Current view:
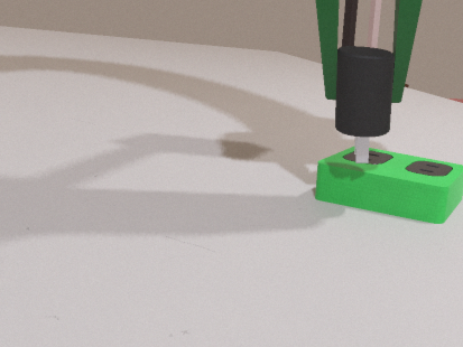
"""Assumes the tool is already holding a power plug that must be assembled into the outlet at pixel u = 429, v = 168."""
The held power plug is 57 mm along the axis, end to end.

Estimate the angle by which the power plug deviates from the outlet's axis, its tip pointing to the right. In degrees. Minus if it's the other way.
+2

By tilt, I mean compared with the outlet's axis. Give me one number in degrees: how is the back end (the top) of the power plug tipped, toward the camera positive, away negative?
+6°

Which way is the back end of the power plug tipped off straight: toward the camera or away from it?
The back end is tipped toward the camera.

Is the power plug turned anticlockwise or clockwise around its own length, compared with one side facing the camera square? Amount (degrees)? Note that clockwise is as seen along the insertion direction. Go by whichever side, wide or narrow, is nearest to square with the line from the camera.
Anticlockwise, 4 deg

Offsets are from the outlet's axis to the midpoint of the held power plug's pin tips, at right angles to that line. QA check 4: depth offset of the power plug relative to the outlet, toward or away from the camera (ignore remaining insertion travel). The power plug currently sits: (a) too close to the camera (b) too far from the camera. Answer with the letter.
a

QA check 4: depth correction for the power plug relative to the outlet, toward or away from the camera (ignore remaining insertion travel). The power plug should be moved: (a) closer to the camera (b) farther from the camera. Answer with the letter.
b

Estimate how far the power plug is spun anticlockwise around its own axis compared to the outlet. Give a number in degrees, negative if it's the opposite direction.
+28

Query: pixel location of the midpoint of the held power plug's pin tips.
[361, 158]

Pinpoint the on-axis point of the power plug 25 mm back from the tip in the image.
[363, 113]

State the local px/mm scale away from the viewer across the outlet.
0.5

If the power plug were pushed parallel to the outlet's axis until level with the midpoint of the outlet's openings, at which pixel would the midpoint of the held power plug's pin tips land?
[359, 171]

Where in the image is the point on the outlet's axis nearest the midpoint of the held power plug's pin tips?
[431, 156]
